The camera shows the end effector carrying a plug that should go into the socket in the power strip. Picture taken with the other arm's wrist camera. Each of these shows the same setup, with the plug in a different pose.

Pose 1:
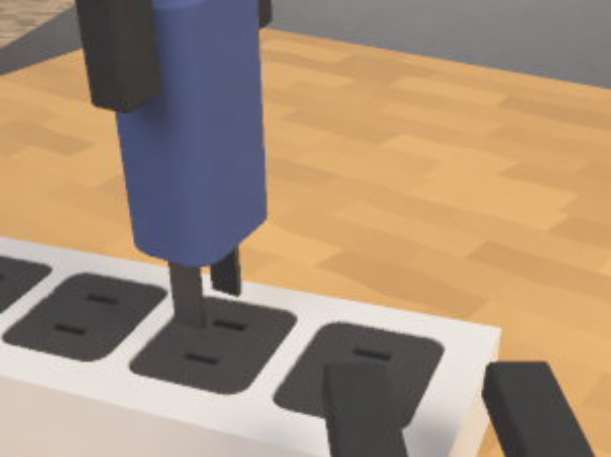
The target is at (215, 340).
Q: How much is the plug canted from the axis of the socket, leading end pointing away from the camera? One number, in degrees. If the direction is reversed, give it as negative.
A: 4
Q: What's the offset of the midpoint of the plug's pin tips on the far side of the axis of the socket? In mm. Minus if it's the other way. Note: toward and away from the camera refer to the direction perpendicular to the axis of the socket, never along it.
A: 1.8
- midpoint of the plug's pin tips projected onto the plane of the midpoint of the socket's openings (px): (211, 335)

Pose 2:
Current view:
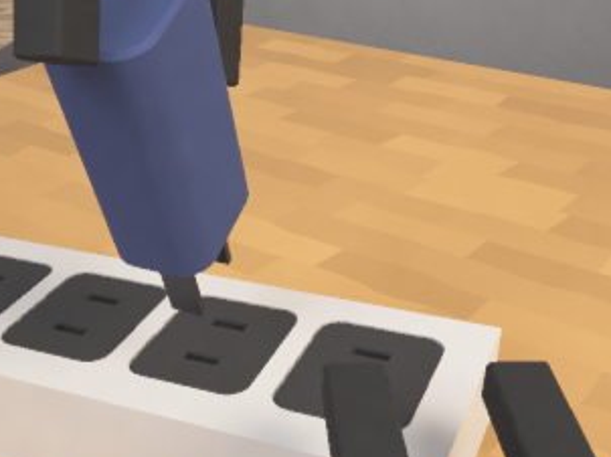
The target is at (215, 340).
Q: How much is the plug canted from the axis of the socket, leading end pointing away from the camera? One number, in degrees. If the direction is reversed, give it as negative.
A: 21
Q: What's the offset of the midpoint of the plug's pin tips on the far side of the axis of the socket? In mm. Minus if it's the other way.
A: -0.1
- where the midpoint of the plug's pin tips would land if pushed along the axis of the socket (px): (207, 341)

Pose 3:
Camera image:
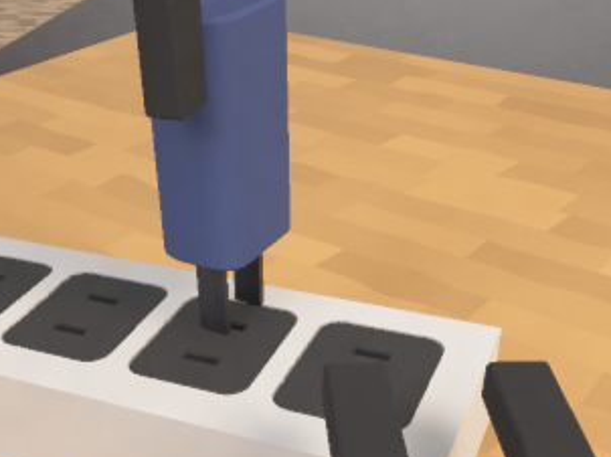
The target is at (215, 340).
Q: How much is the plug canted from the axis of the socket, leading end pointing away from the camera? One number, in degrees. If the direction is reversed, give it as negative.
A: 0
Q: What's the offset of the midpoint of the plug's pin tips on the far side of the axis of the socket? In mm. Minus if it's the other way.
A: 8.3
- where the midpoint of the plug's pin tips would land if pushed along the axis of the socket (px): (233, 317)

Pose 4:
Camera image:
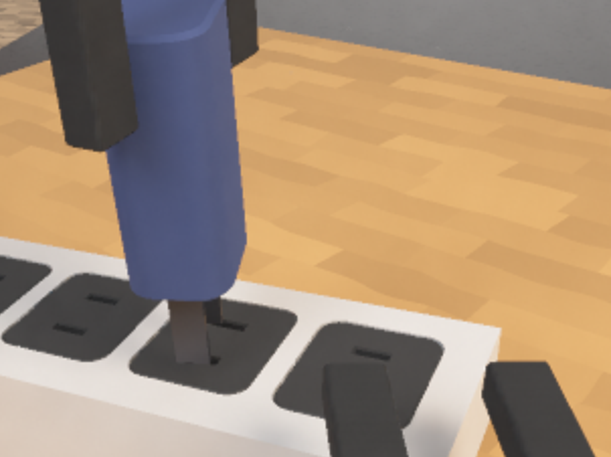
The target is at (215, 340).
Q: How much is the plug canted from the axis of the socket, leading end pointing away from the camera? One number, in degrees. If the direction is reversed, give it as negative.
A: 4
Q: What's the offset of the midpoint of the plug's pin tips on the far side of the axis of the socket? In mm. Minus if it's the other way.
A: -5.0
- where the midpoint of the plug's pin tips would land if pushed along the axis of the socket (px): (202, 355)

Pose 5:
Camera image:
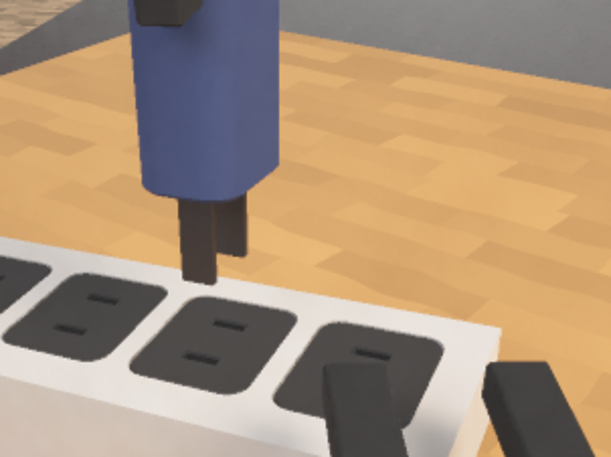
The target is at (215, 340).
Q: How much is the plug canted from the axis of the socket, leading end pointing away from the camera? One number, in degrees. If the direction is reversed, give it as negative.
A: -3
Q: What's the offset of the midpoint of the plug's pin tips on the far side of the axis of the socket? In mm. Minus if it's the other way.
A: -4.7
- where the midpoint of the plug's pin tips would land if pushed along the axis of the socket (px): (222, 353)

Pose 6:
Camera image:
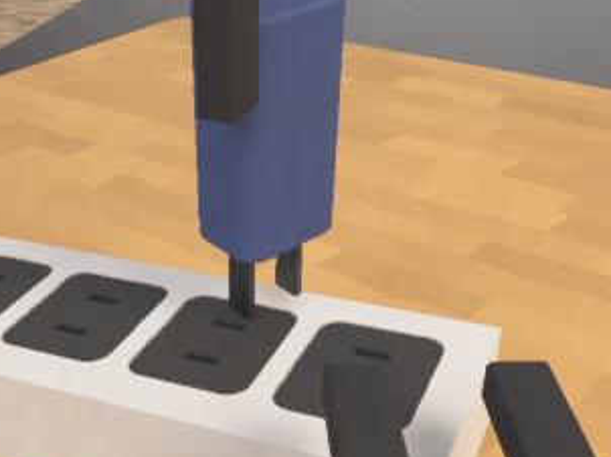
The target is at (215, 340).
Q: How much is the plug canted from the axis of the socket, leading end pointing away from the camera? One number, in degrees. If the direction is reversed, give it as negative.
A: 5
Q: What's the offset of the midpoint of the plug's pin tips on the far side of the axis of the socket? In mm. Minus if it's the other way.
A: 11.7
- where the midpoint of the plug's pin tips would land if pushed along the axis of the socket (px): (265, 307)

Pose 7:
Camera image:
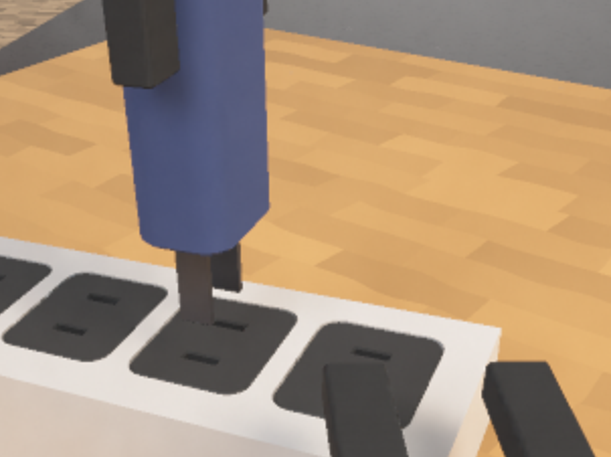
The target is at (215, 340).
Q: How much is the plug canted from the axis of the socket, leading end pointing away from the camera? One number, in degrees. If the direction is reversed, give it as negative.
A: 0
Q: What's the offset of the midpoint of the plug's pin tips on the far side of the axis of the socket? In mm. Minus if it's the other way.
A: 0.0
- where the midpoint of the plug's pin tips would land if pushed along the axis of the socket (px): (215, 340)
